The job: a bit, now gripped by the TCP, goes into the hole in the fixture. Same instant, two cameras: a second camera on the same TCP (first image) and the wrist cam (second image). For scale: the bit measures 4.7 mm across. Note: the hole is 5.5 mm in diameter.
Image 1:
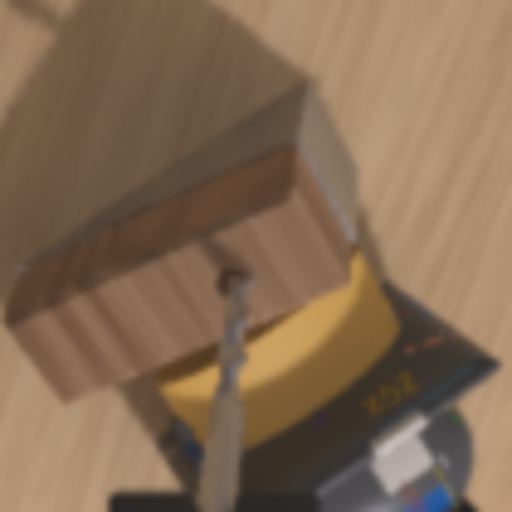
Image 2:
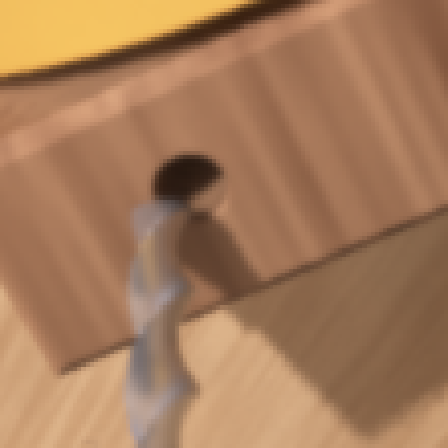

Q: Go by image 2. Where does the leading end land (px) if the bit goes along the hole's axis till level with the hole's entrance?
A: (162, 207)

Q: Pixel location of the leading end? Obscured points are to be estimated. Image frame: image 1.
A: (243, 279)

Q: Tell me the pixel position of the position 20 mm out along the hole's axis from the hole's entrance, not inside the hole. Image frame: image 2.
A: (196, 332)

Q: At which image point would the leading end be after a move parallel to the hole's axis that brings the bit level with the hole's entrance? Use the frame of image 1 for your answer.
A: (243, 277)

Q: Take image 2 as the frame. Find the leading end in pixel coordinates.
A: (162, 212)

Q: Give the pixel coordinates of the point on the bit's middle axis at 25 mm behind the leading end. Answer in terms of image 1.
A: (232, 365)

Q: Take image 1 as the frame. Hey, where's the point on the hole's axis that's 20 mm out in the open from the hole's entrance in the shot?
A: (221, 352)

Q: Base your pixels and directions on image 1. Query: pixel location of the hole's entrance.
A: (230, 285)

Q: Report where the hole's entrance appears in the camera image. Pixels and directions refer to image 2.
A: (191, 189)

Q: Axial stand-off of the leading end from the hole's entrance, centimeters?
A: 0.08 cm

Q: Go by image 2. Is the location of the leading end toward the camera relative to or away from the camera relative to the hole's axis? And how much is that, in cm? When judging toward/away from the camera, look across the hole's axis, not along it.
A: 0.15 cm away

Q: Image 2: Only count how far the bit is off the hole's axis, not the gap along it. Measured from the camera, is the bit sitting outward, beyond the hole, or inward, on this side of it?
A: Outward

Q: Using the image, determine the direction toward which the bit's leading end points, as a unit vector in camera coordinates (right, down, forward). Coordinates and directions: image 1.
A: [0.02, -0.60, 0.80]

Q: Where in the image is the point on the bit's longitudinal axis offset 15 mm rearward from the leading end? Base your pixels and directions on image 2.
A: (162, 318)

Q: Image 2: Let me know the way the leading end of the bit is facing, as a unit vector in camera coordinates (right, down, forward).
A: [0.00, -0.36, 0.93]

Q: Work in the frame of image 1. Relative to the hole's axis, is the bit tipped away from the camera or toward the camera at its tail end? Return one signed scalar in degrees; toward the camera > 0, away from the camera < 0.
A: 0
